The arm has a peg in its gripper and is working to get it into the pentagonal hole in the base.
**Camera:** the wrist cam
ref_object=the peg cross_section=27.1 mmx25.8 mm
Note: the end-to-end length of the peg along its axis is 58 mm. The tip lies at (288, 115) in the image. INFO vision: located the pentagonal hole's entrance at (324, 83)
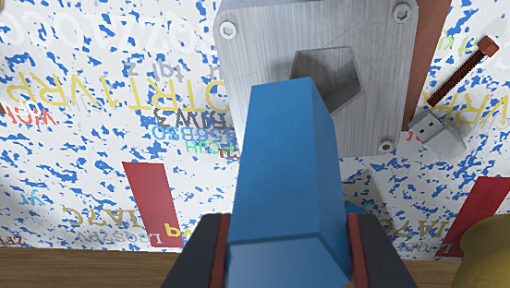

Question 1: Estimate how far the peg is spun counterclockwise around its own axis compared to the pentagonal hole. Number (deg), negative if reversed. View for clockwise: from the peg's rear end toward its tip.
+4
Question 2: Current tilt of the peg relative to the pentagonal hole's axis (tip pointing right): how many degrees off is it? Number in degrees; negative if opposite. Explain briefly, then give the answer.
Tip at (288, 115)
50 mm back along its center line: (284, 245)
If it were straight, that would be at (286, 245)
The difference has a component of 1.5 px left
At about 4.69 px/mm, that's 1.5 / 4.69 = 0.3 mm
Its rear end leans asin(0.3 / 50) = 0° that way
Answer: 0
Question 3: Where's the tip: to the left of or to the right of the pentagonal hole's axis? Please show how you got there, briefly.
Tip at (288, 115), pentagonal hole at (324, 83)
Gap along the axis ≈ 27.6 mm
Pushed straight in, it lands at (288, 72)
Its miss has a component of 35.1 px left
Scale that way ≈ 2.83 px/mm
Offset = 35.1 / 2.83 = 12.4 mm
Answer: left
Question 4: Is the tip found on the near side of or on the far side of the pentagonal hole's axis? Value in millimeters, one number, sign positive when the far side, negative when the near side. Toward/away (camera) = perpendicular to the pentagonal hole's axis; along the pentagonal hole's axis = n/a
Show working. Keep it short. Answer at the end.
Tip at (288, 115), pentagonal hole at (324, 83)
Gap along the axis ≈ 27.6 mm
Pushed straight in, it lands at (288, 72)
Its miss has a component of 14.3 px to the near side
Scale that way ≈ 2.68 px/mm
Offset = 14.3 / 2.68 = 5.3 mm
Answer: -5.3
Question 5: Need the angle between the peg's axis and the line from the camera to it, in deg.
32
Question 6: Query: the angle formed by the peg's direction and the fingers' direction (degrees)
1
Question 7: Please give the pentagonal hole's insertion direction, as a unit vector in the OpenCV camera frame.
[0.00, -0.74, 0.67]
